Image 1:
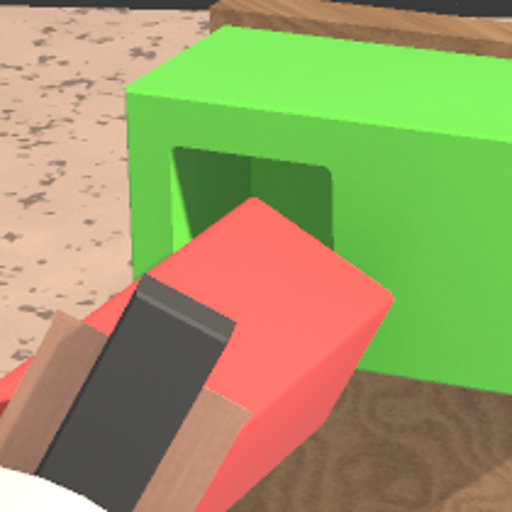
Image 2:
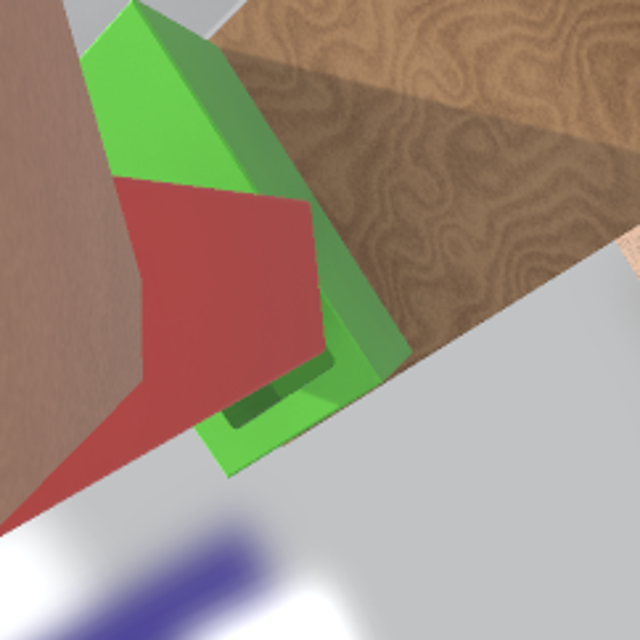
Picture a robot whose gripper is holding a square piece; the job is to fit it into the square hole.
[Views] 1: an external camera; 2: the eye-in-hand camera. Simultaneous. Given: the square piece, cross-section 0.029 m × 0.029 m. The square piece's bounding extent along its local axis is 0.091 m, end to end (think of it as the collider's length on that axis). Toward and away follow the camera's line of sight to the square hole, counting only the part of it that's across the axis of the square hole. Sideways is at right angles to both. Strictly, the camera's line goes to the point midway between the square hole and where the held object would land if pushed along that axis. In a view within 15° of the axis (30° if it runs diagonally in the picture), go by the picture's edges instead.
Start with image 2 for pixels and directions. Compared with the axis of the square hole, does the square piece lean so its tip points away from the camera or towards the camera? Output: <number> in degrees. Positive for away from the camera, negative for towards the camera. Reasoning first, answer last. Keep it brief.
Tip at (251, 284)
30 mm back along its center line: (176, 299)
If it were straight, that would be at (176, 299)
The difference has a component of 0.0 px towards the camera
At about 5.51 px/mm, that's 0.0 / 5.51 = 0.0 mm
Its tail end leans asin(0.0 / 30) = 0° that way
Answer: 0
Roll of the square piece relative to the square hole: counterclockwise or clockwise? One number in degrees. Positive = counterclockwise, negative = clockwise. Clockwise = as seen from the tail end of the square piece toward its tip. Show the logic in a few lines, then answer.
Across its tip, its midline runs from (242, 215) to (260, 350)
Matched to the square hole, that would run from (214, 227) to (288, 340)
So it's rolled about 29° clockwise
Answer: -29
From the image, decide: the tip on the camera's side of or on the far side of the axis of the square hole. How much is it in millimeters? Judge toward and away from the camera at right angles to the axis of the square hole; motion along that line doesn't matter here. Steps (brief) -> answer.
Image 2: tip at (251, 284), square hole at (245, 341)
Image 1: tip at (289, 309), square hole at (252, 240)
Let g be the gap along the axis, d the offset away from image 2's camera, and s the offset downward in image 2
s ≈ -10.6 mm
In image 2 it looks -5.3 mm out along the axis: 0.43 g + 0.9 d + 0.08 s = -5.3
In image 1 it looks 2.0 mm out along the axis: 0.55 g - 0.71 d + 0.43 s = 2.0
Solving: g = 3.4 mm, d = -6.6 mm
Answer: Camera's side, 6.6 mm
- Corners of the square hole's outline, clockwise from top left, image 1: (169, 145), (331, 167), (335, 336), (175, 311)
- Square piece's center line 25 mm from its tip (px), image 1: (219, 365)
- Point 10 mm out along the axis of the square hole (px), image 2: (225, 349)
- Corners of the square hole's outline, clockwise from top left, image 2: (159, 320), (258, 241), (338, 363), (234, 431)
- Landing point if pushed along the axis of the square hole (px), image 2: (258, 283)
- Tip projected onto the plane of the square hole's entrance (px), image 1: (297, 302)
